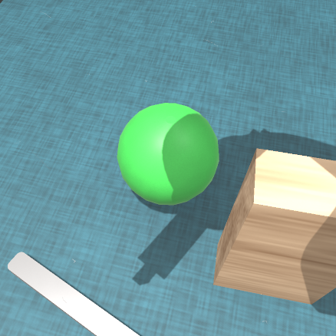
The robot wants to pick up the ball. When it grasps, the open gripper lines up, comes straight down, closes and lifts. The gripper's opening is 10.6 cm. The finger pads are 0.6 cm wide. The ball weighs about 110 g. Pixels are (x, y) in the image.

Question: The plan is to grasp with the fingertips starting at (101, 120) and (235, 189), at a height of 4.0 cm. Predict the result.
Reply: It's held firmly, and lifts cleanly.
